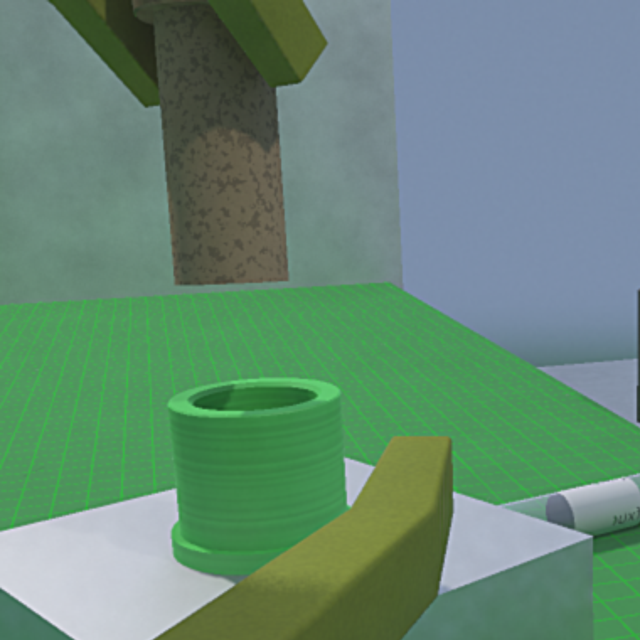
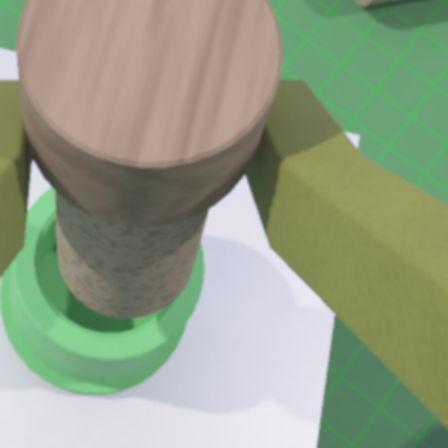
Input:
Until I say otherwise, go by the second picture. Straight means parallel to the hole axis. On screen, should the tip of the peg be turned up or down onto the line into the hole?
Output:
up
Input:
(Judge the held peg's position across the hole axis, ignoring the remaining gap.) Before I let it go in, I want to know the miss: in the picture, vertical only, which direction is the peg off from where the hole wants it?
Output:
Down
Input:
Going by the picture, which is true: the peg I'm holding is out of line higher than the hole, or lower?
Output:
lower
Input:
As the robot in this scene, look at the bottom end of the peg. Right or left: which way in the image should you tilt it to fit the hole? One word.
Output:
left
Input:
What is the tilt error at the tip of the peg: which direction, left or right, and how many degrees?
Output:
Right, 4°
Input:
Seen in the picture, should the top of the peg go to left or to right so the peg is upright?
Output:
right
